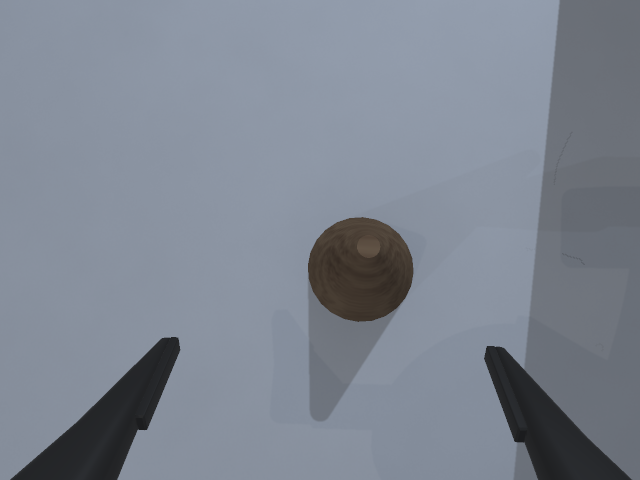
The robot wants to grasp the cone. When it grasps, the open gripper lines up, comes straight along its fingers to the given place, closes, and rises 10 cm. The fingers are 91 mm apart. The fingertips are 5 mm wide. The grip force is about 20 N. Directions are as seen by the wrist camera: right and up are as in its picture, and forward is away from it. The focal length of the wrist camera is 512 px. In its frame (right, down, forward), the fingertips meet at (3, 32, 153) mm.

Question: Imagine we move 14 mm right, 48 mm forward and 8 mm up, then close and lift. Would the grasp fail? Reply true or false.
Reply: true
